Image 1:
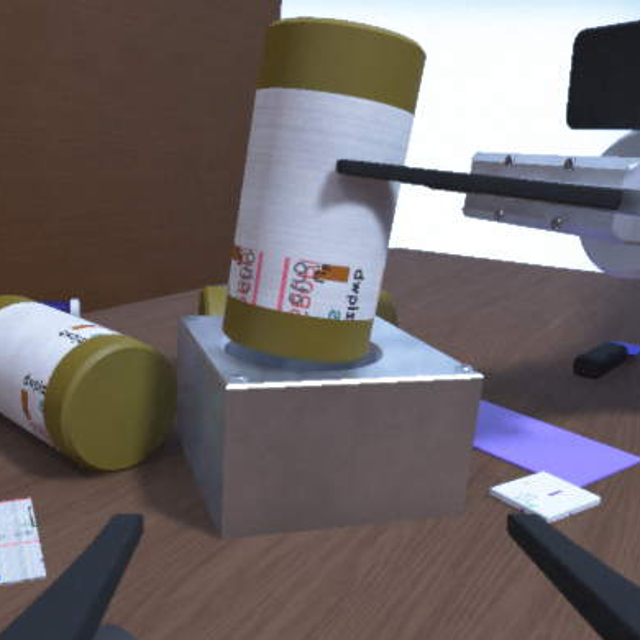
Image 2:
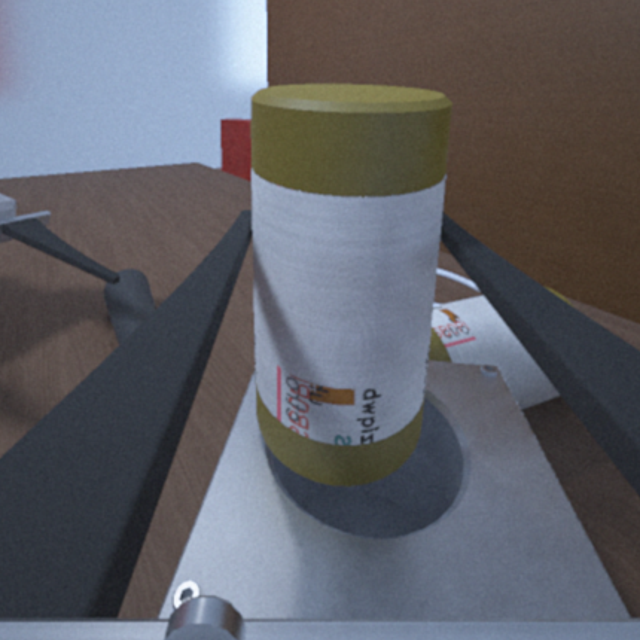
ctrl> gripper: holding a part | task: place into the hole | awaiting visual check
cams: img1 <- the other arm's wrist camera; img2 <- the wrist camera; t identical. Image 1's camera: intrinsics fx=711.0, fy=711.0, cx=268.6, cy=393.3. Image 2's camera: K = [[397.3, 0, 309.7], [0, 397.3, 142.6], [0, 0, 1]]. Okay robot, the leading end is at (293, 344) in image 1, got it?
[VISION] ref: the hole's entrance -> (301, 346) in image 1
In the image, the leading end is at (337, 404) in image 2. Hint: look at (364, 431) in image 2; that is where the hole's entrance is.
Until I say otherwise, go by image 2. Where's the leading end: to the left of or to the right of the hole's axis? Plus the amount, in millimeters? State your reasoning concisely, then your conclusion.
Leading end at (337, 404), hole at (364, 431)
Gap along the axis ≈ 3.4 mm
Pushed straight in, it lands at (337, 413)
Its miss has a component of 26.9 px left
Scale that way ≈ 3.0 px/mm
Offset = 26.9 / 3.0 = 9.0 mm
Answer: 9.0 mm left

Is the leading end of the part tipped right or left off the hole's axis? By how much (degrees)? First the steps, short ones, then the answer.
Leading end at (337, 404)
50 mm back along its center line: (342, 273)
If it were straight, that would be at (338, 264)
The difference has a component of 4.4 px right
At about 3.09 px/mm, that's 4.4 / 3.09 = 1.4 mm
Its rear end leans asin(1.4 / 50) = 2° that way, so its leading end points left
Answer: 2 deg left

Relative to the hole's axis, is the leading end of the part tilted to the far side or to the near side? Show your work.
Leading end at (337, 404)
50 mm back along its center line: (342, 273)
If it were straight, that would be at (338, 264)
The difference has a component of 7.8 px to the near side
At about 1.27 px/mm, that's 7.8 / 1.27 = 6.1 mm
Its rear end leans asin(6.1 / 50) = 7° that way, so its leading end points to the far side
Answer: far side

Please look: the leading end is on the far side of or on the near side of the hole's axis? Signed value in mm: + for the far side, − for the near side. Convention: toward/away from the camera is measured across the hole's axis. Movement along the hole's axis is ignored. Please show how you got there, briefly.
Image 2: leading end at (337, 404), hole at (364, 431)
Image 1: leading end at (293, 344), hole at (301, 346)
Let g be the gap along the axis, d the offset away from image 2's camera, and s the offset to the right in image 2
s ≈ -9.0 mm
In image 2 it looks 6.5 mm out along the axis: 0.75 g + 0.66 d + 0.02 s = 6.5
In image 1 it looks 0.5 mm out along the axis: 0.96 g - 0.09 d + 0.25 s = 0.5
Solving: g = 3.4 mm, d = 6.2 mm
Answer: 6.2
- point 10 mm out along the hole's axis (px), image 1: (302, 321)
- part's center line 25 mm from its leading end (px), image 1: (305, 279)
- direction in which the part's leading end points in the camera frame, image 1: [-0.16, 0.95, 0.26]
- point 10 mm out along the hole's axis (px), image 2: (364, 402)
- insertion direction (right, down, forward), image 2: [0.00, 1.00, 0.10]
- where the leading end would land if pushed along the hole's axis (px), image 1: (293, 353)
